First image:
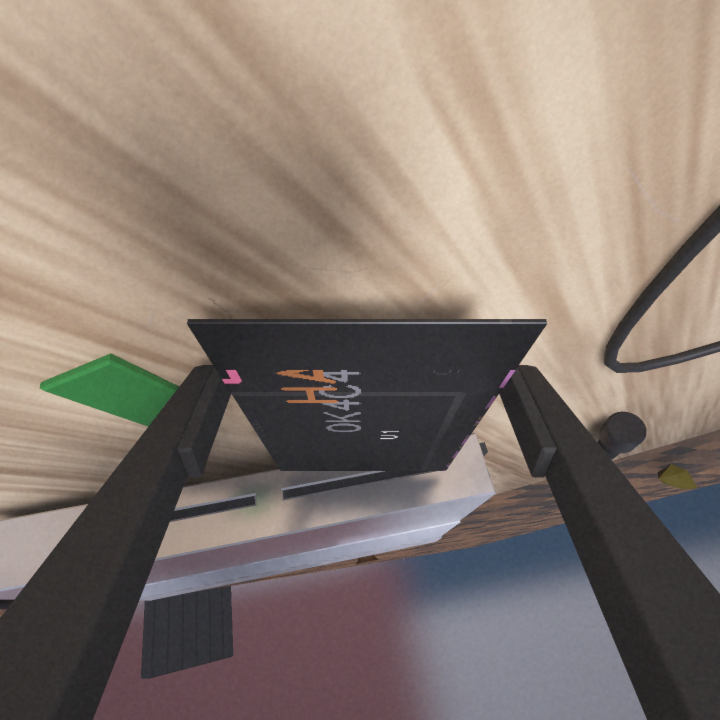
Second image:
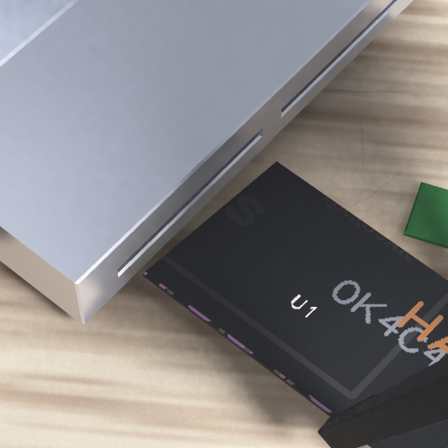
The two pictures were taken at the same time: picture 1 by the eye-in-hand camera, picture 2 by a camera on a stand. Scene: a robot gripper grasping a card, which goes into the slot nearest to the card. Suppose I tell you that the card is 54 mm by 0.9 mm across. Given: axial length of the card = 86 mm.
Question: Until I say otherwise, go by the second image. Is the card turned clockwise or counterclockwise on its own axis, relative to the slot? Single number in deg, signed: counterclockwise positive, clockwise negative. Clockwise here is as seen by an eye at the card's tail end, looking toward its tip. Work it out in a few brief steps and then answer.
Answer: Across its tip, its midline runs from [146, 271] to [273, 164]
Matched to the slot, that would run from [146, 281] to [274, 153]
So it's rolled about 11° clockwise
So: -11

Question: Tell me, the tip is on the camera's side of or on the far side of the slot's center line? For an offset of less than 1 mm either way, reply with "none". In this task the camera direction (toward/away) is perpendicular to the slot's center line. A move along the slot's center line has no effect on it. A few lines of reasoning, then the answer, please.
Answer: The second image: tip at [212, 215], slot at [192, 200]
The first image: tip at [363, 469], slot at [365, 478]
Let g be the gap along the axis, d the offset away from the second image's camera, and s the offset downward in the second image
s ≈ 0.3 mm
In the second image it looks 6.5 mm out along the axis: 0.93 g + 0.37 d = 6.5
In the first image it looks 2.8 mm out along the axis: 0.23 g + 0.76 d + 0.6 s = 2.8
Solving: g = 6.4 mm, d = 1.5 mm
So: Far side
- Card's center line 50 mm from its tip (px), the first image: [364, 411]
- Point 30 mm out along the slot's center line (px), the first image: [366, 452]
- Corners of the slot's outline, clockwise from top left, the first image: [282, 490], [443, 459], [446, 467], [283, 498]
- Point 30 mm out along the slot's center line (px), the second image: [281, 264]
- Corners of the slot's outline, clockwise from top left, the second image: [119, 269], [261, 130], [260, 136], [119, 274]
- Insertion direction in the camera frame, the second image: [-0.78, -0.55, 0.29]
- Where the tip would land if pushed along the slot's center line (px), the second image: [193, 202]
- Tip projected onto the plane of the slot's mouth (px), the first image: [363, 474]

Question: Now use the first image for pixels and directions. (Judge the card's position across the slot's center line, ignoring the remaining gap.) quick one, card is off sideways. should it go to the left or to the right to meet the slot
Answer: to the right

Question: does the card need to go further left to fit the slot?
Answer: no
